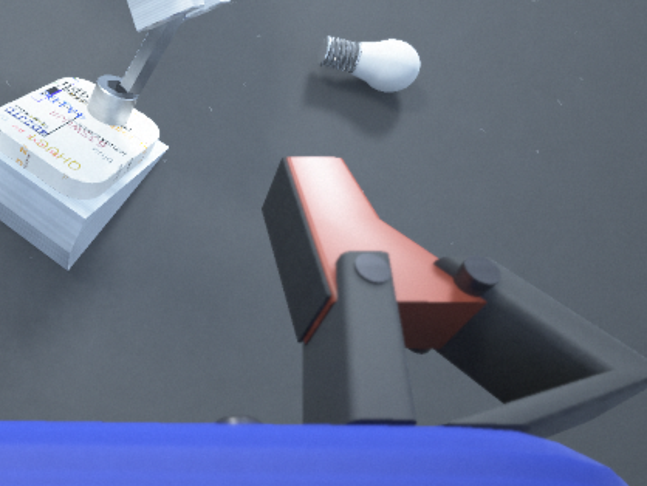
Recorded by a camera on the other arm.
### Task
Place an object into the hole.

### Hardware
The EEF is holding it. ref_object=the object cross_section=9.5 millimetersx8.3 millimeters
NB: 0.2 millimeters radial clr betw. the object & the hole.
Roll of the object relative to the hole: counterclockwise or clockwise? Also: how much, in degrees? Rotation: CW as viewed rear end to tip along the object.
Unclear from this view: probably between 19° clockwise and 10° counterclockwise. I'd look again from closer, or from another side.
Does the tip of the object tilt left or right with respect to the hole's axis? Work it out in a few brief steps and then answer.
Tip at (130, 87)
20 mm back along its center line: (154, 44)
If it were straight, that would be at (150, 41)
The difference has a component of 5.2 px right
At about 2.81 px/mm, that's 5.2 / 2.81 = 1.9 mm
Its rear end leans asin(1.9 / 20) = 5° that way, so its tip points left
=> left
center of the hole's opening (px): (118, 86)
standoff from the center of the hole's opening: 2.1 mm
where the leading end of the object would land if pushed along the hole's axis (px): (128, 92)
